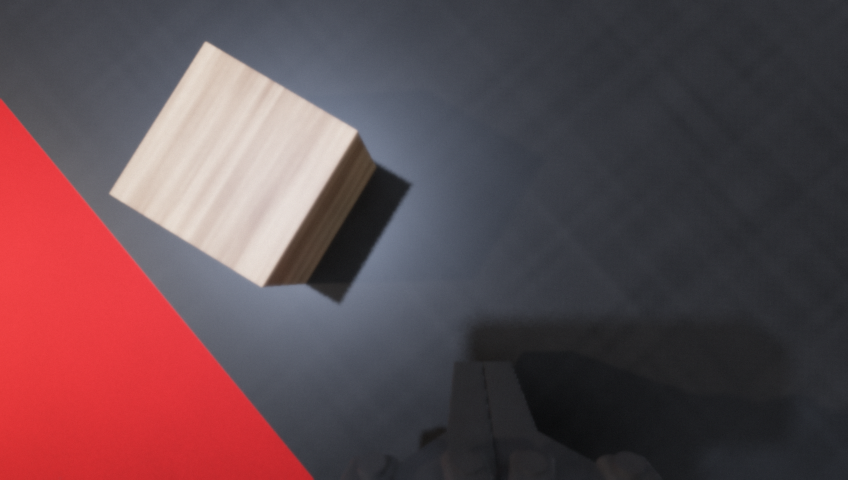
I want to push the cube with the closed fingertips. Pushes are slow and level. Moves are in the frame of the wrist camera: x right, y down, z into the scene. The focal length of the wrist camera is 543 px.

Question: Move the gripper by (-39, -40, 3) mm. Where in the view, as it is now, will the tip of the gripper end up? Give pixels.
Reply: (306, 219)

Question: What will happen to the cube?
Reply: It slides along with almost no turn.

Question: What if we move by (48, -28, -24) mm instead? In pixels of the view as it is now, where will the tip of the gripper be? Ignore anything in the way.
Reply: (770, 284)
